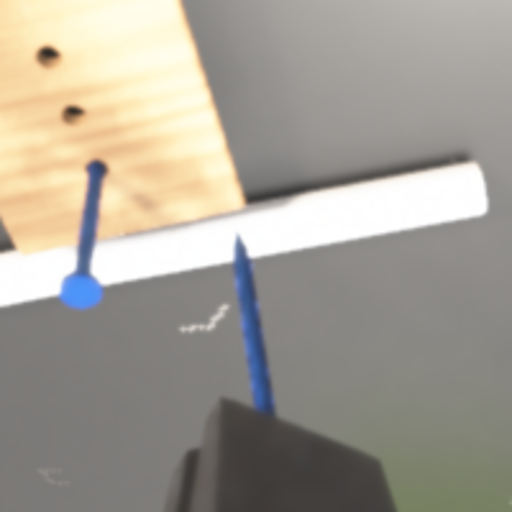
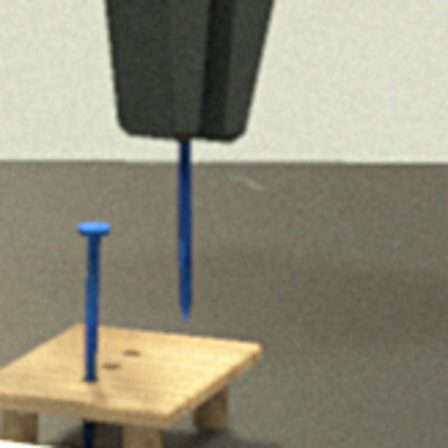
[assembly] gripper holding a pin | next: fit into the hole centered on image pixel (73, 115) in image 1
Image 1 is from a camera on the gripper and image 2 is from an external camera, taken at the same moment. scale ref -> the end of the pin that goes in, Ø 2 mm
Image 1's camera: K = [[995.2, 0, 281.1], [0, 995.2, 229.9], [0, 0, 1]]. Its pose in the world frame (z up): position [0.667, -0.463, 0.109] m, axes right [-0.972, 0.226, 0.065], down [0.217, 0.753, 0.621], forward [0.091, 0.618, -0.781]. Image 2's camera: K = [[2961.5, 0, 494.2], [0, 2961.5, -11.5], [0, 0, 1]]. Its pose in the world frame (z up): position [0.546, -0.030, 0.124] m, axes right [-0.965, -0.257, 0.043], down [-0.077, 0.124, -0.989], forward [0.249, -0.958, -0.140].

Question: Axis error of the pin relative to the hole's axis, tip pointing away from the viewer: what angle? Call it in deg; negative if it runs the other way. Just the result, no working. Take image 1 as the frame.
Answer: -10

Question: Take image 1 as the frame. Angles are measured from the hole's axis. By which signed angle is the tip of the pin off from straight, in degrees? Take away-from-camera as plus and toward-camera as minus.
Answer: -10°

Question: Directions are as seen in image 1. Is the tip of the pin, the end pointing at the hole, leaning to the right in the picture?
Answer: No

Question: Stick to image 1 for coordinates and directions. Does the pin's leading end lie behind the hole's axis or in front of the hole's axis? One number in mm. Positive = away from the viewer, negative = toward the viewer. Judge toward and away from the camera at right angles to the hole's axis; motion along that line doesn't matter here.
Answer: 6.2

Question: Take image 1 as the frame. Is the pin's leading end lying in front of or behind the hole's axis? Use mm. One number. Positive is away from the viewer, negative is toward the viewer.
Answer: 6.2

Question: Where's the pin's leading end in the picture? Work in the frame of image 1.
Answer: (236, 229)

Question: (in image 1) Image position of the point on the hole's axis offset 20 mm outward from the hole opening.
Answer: (53, 224)

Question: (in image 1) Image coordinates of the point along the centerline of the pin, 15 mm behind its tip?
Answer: (254, 341)

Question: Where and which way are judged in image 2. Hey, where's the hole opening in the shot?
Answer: (111, 366)

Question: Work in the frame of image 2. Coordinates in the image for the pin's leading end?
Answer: (185, 321)

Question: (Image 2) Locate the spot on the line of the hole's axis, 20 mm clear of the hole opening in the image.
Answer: (115, 227)

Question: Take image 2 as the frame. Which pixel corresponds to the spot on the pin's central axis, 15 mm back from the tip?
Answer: (184, 219)

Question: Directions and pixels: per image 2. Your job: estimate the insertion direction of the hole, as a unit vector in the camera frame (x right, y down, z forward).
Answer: [-0.04, 0.99, 0.14]

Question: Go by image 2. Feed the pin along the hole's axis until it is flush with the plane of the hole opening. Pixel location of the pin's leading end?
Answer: (183, 401)

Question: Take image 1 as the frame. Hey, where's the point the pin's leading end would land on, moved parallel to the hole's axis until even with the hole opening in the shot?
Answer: (234, 171)

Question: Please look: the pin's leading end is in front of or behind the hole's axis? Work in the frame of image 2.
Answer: In front

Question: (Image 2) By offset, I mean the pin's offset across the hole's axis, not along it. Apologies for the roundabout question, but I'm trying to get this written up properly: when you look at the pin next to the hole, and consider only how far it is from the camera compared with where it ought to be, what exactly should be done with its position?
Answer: Move it farther from the camera
